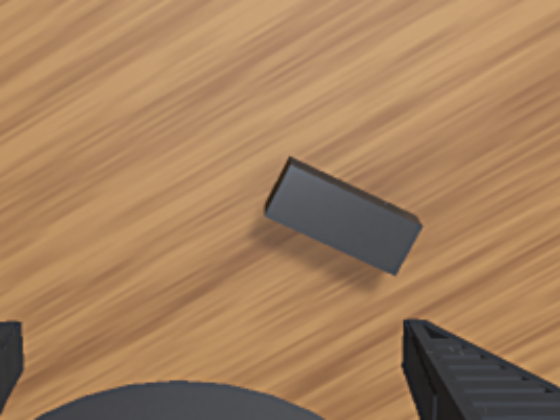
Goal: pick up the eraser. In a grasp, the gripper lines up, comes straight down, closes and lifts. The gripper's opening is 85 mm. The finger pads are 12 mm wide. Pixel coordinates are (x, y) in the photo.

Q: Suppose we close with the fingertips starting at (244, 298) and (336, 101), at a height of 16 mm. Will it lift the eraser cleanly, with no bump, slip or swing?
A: No
